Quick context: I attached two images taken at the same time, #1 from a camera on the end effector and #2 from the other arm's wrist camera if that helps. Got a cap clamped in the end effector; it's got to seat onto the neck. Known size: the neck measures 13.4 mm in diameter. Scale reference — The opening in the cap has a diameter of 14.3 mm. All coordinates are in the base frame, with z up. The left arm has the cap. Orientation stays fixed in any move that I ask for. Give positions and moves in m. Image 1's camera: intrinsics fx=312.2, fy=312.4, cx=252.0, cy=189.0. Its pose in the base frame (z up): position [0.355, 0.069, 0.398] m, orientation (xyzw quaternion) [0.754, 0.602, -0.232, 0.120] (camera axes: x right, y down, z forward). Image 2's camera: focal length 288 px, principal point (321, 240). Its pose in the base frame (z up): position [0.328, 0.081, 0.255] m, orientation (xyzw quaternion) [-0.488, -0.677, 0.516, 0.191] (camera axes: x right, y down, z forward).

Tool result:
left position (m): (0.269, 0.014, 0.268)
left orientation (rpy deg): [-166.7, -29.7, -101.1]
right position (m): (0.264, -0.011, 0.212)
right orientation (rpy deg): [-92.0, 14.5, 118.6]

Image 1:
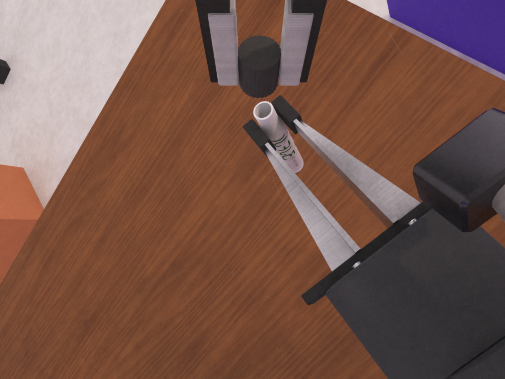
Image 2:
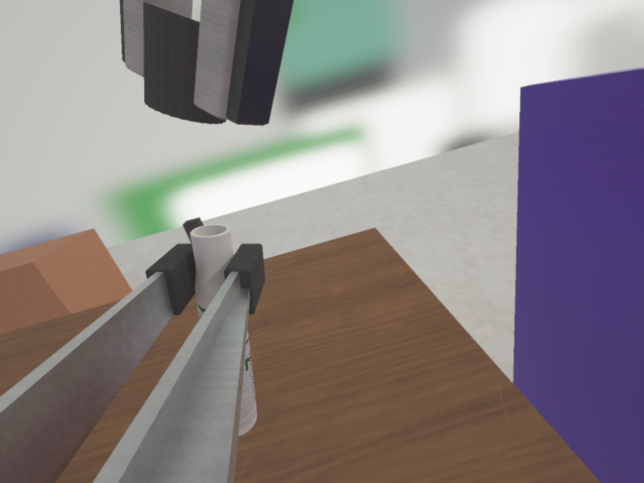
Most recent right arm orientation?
[-92.0, 14.5, 118.6]
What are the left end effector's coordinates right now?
(0.269, 0.014, 0.268)
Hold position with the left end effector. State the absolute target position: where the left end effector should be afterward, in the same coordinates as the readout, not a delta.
(0.269, 0.014, 0.268)
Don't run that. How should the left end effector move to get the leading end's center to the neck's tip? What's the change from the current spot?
(-0.003, -0.016, -0.036)
